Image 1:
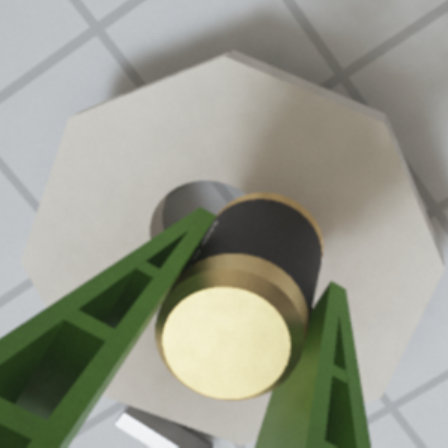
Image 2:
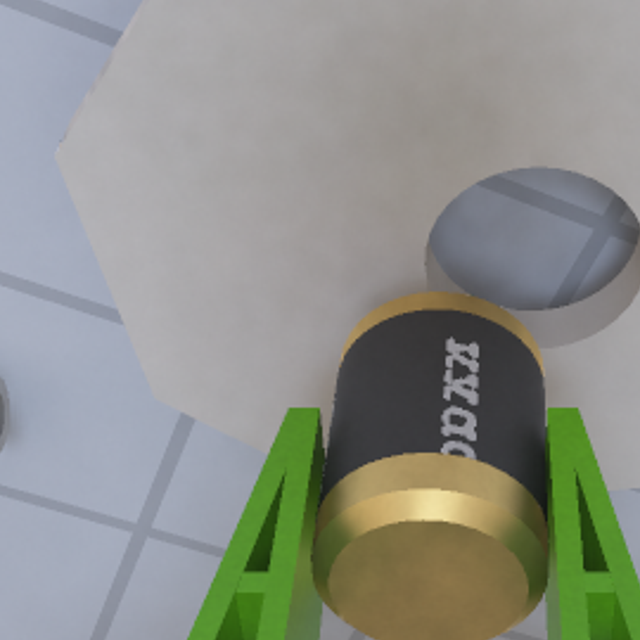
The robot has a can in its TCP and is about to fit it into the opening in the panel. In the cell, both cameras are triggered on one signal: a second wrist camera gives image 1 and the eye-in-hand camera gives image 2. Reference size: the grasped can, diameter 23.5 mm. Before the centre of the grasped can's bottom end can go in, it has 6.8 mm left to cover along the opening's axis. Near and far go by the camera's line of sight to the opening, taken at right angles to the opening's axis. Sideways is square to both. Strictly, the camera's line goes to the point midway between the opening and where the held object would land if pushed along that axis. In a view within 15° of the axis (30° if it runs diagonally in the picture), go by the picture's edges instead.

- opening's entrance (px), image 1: (209, 236)
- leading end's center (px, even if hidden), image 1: (267, 242)
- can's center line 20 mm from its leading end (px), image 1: (246, 294)
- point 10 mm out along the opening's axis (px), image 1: (194, 258)
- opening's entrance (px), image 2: (535, 263)
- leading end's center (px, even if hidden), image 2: (442, 362)
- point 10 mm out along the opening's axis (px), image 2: (538, 316)
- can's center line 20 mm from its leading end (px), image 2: (435, 483)
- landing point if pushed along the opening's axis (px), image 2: (443, 325)
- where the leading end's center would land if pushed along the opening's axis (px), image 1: (273, 227)
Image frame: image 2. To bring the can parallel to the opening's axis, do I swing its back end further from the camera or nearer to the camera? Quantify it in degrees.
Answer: 0°
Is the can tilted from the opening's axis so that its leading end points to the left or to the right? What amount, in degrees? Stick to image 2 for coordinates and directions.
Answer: 1° right
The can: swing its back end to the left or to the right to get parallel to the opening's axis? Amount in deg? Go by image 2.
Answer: 1° right
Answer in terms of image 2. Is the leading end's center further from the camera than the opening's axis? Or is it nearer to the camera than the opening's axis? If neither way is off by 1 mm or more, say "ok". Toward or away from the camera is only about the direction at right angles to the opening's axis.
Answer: further
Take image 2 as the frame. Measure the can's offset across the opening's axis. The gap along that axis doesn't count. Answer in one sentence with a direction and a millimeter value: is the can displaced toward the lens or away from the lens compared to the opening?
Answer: It is displaced 9 mm away from the lens.
